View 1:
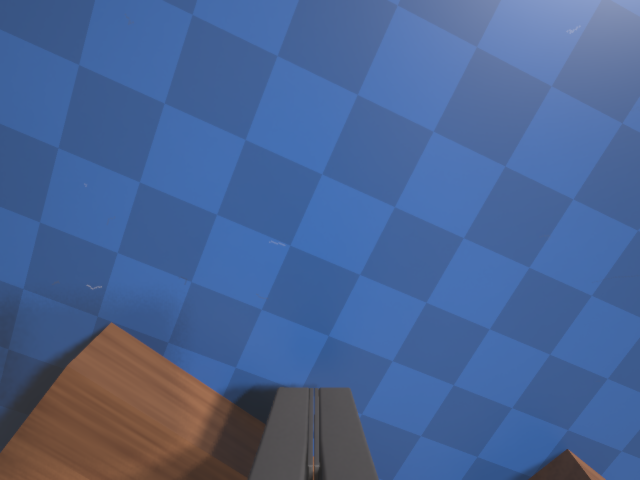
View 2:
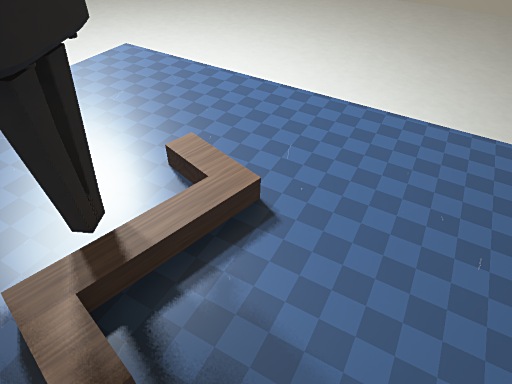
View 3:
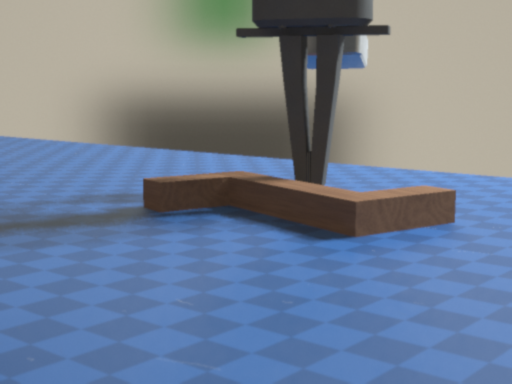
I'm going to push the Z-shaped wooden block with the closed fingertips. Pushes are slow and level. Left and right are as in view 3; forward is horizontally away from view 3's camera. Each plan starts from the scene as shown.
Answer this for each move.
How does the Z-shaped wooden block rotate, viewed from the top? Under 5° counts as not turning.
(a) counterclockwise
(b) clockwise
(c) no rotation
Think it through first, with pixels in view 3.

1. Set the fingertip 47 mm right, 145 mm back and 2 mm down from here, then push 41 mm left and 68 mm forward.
Center of mass: [290, 199]
Path: [422, 226] to [329, 205]
The line of the push goes through the center of mass.
That leaves almost no lever to turn it.
Answer: c

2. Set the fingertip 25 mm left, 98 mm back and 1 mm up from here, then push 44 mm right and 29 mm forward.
Center of mass: [290, 199]
Path: [279, 206] to [350, 198]
Looking along the push, its line passes 43 mm right of the center of mass.
Pushing on the right turns it counterclockwise.
Answer: a

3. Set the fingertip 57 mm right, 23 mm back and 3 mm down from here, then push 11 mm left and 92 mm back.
Center of mass: [290, 199]
Path: [398, 194] to [409, 219]
Looking along the push, its line passes 71 mm left of the center of mass.
Pushing on the left turns it clockwise.
Answer: b

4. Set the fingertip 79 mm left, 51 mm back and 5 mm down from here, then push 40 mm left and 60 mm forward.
Center of mass: [290, 199]
Path: [192, 203] to [143, 190]
Looking along the push, its line passes 58 mm left of the center of mass.
Pushing on the left turns it clockwise.
Answer: b

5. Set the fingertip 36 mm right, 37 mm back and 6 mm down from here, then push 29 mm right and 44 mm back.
Center of mass: [290, 199]
Path: [368, 202] to [427, 213]
Looking along the push, its line passes 45 mm left of the center of mass.
Pushing on the left turns it clockwise.
Answer: b

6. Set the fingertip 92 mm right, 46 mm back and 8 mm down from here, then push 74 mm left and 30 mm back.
Center of mass: [290, 199]
Path: [458, 206] to [349, 214]
Looking along the push, its line passes 46 mm left of the center of mass.
Pushing on the left turns it clockwise.
Answer: b
